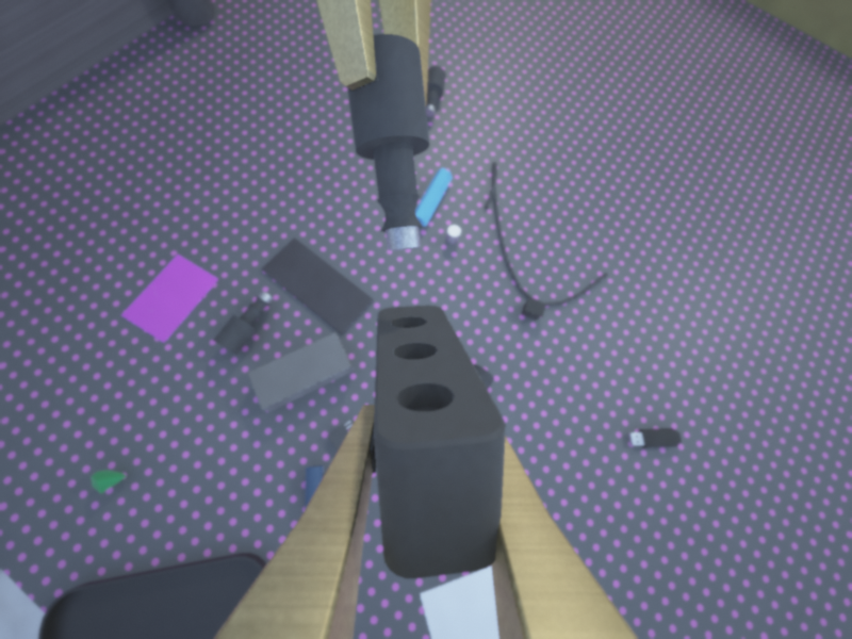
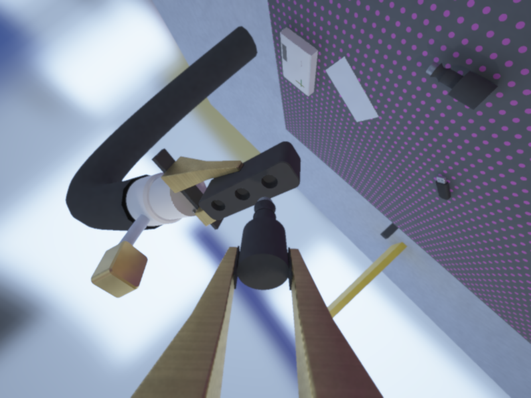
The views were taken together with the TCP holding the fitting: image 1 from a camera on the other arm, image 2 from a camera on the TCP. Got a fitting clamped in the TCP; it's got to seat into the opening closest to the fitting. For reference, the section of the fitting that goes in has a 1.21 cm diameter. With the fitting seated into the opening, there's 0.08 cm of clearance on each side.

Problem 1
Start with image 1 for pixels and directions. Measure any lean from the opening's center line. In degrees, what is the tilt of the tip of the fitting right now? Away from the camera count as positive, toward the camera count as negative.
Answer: -10°

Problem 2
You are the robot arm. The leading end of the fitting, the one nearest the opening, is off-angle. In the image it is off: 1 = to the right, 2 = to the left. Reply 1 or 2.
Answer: 1
